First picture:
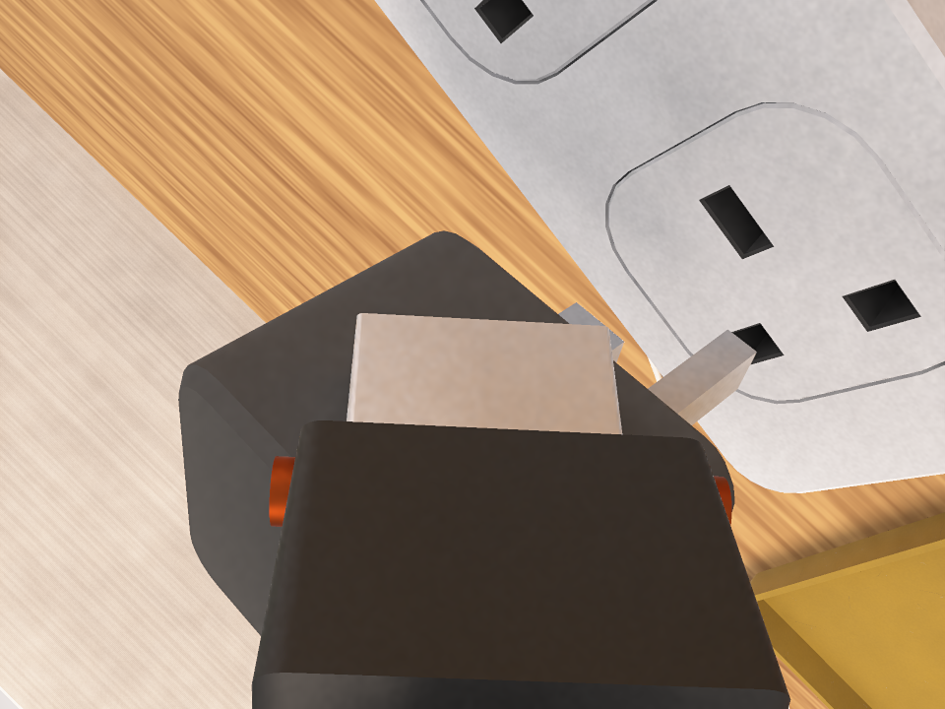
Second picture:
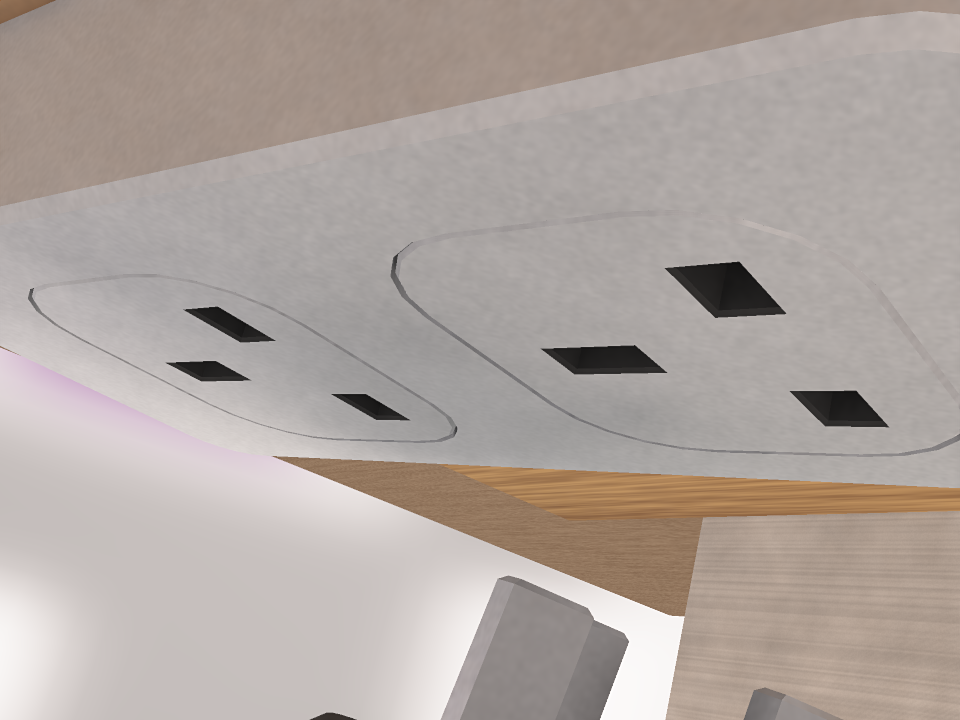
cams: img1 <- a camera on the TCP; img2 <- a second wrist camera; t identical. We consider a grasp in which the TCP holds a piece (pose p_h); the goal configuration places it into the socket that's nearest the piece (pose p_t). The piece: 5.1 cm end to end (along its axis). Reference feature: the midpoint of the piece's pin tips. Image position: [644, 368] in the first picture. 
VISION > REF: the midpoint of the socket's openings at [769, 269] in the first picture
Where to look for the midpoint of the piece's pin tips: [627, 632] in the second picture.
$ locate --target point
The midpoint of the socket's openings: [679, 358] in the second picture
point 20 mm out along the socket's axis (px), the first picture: [689, 365]
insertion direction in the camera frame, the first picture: [0.61, -0.61, 0.50]
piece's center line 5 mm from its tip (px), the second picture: [605, 691]
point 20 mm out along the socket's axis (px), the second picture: [631, 595]
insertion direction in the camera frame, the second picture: [0.24, -0.91, 0.32]
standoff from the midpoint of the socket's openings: 22.1 mm
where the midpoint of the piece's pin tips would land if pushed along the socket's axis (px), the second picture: [678, 380]
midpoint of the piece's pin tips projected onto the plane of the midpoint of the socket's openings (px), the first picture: [734, 264]

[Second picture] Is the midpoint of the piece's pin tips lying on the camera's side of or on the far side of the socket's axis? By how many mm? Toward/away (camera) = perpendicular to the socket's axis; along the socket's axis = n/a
5.0 mm to the far side

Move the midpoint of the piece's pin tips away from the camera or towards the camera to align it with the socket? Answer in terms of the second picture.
towards

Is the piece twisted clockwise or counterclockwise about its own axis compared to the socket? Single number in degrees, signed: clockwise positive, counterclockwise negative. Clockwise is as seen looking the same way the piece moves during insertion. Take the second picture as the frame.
-33

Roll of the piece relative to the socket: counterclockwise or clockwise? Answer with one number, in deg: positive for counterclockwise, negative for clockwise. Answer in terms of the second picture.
33

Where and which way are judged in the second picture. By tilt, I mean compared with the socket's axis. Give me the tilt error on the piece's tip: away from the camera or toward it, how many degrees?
Toward the camera, 6°

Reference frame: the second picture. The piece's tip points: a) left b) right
b

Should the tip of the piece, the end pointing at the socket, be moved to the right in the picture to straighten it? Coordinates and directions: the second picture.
No

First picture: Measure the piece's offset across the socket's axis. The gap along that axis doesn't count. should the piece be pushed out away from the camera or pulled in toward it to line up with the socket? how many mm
pulled in toward the camera, 3.3 mm

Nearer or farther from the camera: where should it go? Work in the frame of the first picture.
nearer
